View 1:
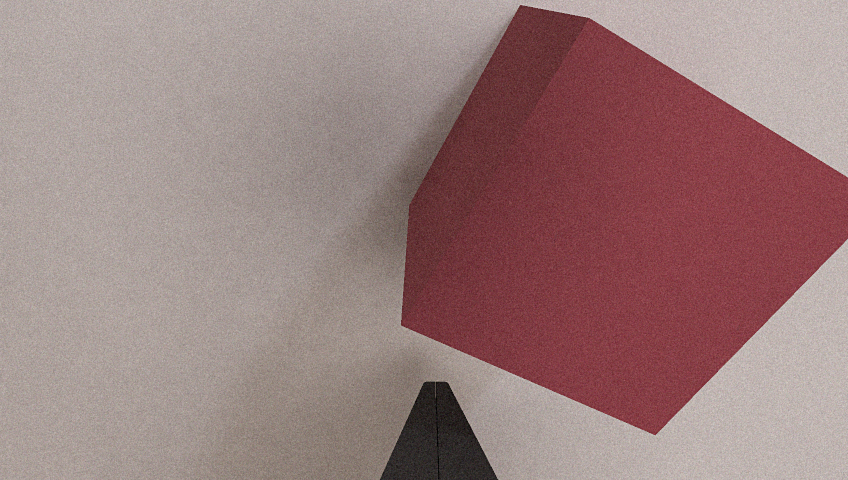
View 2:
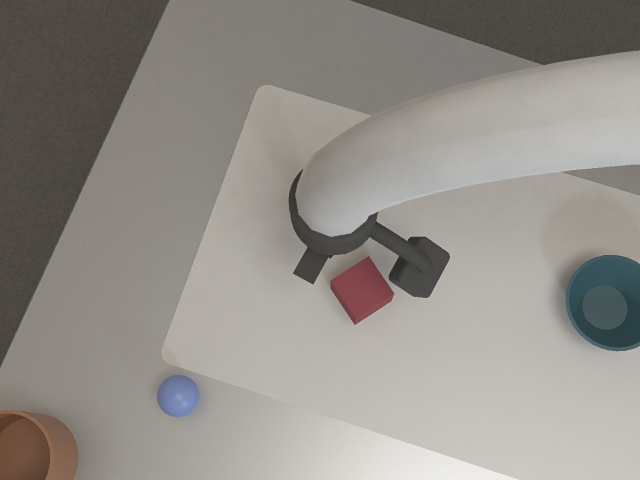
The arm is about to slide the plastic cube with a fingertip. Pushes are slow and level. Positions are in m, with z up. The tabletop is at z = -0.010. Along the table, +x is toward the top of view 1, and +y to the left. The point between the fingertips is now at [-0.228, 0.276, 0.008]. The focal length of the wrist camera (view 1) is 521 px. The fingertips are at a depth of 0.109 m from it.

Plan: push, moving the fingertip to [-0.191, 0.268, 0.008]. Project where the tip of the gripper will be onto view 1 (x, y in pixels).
[480, 230]

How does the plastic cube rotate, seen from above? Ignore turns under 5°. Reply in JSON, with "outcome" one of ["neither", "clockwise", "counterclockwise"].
{"outcome": "clockwise"}

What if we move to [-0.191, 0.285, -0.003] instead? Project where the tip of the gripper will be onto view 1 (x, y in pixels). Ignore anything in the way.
[388, 208]

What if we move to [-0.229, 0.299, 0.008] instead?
[322, 395]

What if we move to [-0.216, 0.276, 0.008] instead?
[436, 347]
